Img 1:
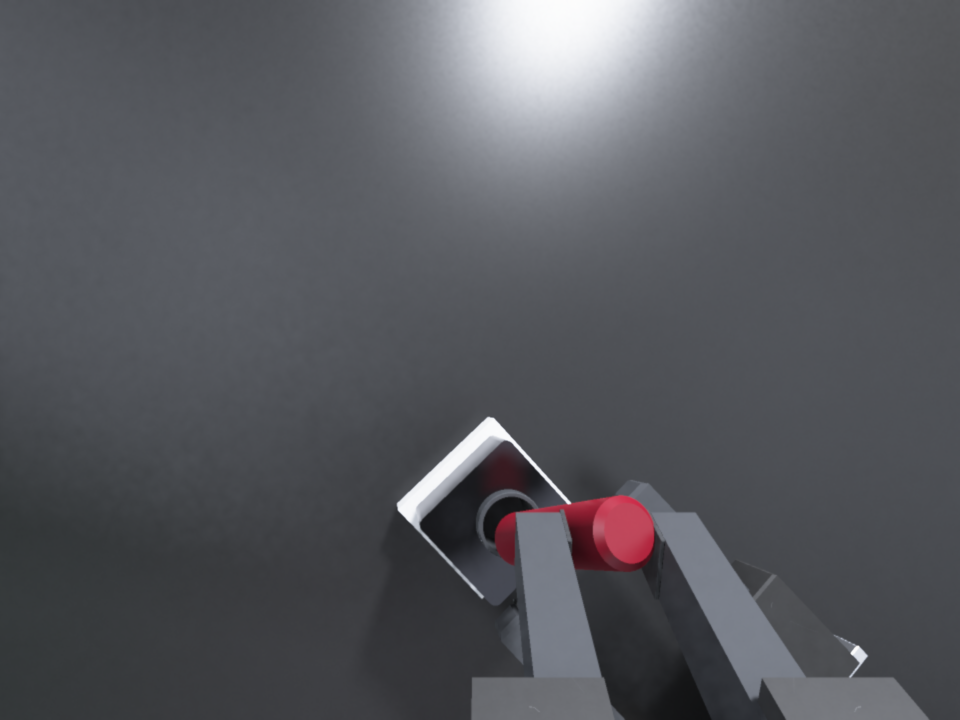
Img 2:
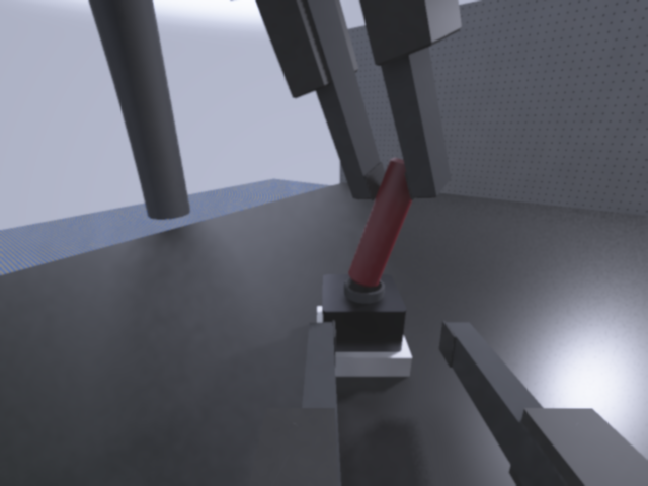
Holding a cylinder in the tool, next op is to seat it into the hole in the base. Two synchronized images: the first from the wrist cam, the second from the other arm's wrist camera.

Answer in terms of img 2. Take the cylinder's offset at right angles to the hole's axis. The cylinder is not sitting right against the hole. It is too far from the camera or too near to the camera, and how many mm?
Too near to the camera, by 4.0 mm.
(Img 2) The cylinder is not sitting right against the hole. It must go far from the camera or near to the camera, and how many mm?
Far from the camera, by 4.0 mm.
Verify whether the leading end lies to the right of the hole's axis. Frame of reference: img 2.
No
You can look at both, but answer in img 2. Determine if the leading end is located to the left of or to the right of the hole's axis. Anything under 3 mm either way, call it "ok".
ok
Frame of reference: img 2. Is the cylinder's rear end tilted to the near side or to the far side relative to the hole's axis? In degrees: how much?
Far side, 5.9°
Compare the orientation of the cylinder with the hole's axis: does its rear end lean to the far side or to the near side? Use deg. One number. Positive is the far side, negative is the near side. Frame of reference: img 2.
5.9
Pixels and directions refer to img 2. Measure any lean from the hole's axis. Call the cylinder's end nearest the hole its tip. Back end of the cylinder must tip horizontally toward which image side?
Left
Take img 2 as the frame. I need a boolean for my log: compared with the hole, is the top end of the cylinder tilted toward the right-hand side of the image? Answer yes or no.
yes
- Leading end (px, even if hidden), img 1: (516, 539)
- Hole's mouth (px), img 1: (510, 525)
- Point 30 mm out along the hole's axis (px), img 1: (531, 546)
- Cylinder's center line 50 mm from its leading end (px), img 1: (586, 535)
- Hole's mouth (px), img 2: (364, 283)
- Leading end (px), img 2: (362, 280)
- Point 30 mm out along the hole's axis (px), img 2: (366, 237)
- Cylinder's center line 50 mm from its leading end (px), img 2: (393, 200)
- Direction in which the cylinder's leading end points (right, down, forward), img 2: [-0.30, 0.91, 0.29]
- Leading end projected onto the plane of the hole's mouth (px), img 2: (361, 286)
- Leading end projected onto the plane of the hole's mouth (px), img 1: (514, 536)
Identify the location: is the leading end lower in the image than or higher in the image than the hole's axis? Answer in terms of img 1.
Lower
